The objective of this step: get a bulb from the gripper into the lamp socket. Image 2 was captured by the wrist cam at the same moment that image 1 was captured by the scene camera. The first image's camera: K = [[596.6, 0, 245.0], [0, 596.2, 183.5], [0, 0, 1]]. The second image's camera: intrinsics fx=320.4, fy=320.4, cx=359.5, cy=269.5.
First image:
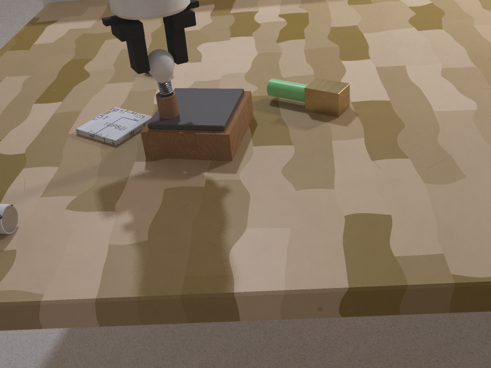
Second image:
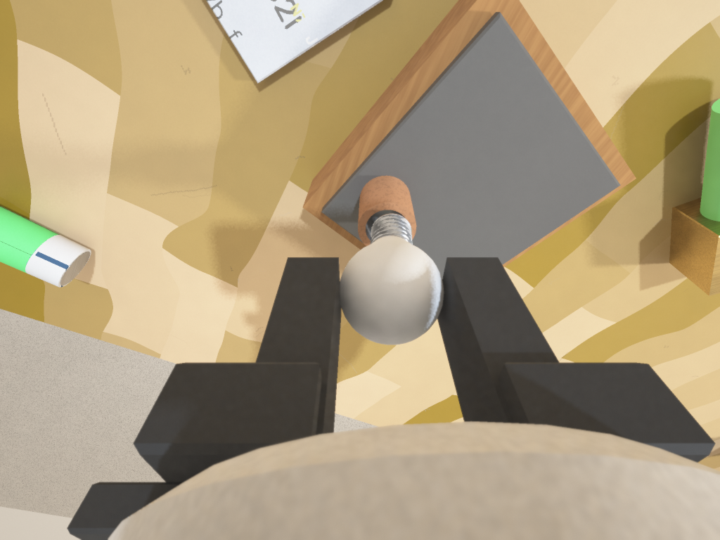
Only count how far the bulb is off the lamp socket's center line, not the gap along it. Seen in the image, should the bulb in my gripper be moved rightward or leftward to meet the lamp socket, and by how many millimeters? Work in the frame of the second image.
Leftward, 1.5 mm
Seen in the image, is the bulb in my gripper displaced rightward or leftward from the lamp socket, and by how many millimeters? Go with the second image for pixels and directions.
Rightward, 1.5 mm
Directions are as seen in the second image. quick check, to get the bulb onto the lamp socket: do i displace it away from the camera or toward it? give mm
away from the camera, 0.6 mm
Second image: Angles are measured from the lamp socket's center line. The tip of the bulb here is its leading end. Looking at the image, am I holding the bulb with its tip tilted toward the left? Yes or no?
No
